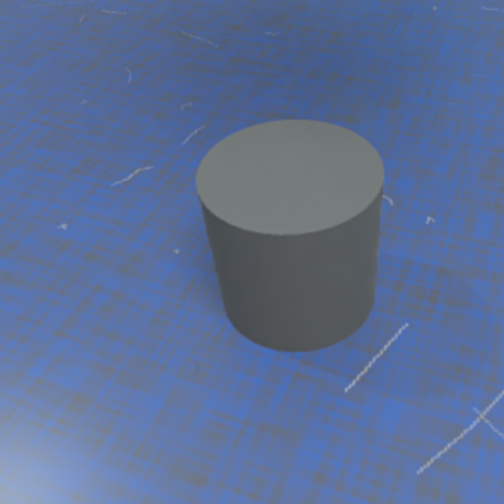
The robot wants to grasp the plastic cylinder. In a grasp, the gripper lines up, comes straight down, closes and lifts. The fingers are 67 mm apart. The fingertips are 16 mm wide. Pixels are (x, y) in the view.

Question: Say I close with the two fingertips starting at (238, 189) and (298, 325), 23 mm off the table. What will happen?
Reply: It's held firmly, and lifts cleanly.
